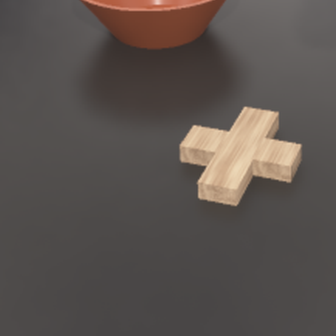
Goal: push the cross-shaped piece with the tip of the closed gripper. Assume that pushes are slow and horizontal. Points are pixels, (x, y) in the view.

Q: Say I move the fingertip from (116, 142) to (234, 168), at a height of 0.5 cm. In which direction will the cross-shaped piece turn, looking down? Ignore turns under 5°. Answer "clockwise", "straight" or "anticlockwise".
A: anticlockwise
